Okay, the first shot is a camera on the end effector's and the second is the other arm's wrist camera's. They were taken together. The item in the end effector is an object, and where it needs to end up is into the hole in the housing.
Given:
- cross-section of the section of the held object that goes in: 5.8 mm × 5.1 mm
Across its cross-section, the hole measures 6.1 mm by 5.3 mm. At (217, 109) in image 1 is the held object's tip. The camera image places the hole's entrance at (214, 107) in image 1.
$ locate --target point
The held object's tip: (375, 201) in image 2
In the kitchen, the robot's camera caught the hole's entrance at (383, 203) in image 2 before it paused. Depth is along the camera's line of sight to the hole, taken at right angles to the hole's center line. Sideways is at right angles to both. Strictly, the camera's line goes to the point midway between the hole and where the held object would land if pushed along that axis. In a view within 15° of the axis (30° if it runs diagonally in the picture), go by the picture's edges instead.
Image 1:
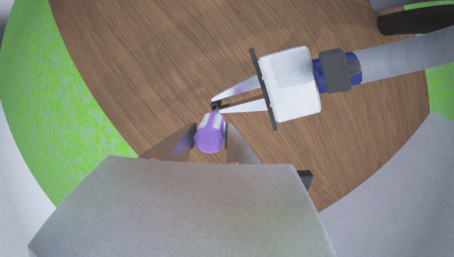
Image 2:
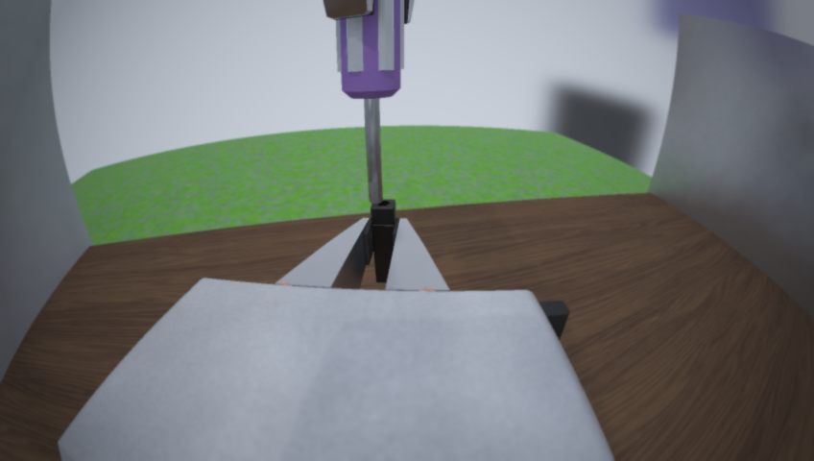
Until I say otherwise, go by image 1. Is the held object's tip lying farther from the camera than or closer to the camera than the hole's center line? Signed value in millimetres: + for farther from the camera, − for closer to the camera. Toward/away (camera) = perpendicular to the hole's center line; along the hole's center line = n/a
0.3

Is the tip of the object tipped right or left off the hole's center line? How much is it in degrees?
Left, 1°

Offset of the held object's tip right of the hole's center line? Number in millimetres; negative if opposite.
3.7

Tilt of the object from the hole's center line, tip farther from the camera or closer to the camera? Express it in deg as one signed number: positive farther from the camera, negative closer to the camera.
2

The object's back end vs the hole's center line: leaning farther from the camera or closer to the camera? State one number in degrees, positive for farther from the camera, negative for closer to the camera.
-2
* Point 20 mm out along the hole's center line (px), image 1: (212, 112)
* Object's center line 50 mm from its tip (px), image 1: (213, 123)
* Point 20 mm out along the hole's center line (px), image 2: (381, 158)
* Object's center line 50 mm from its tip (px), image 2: (371, 79)
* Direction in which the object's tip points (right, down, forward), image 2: [0.00, 0.85, 0.53]
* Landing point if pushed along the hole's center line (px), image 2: (376, 205)
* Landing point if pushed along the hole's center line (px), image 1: (217, 108)

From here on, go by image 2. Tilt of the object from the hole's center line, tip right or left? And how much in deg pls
0°

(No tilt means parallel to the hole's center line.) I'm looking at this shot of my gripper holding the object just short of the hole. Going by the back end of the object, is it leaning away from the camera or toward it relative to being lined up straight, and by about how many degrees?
Toward the camera, 2°

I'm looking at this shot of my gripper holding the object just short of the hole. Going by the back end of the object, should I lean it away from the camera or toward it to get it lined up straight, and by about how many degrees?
Away from the camera, 2°

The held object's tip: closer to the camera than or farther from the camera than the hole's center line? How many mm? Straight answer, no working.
Closer, 2.2 mm

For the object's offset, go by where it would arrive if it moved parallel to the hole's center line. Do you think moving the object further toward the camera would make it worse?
Yes
